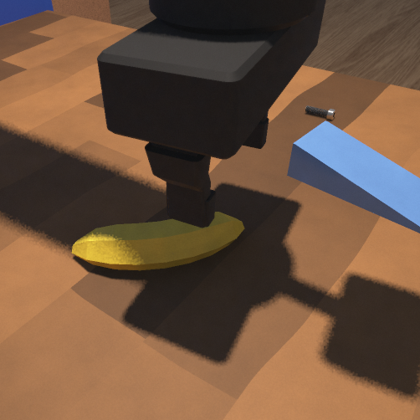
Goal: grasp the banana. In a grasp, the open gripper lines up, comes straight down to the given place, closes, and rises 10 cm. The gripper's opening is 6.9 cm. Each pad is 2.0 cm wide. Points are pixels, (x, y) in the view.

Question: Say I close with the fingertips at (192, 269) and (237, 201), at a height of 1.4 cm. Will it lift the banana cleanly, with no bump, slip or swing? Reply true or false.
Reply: false
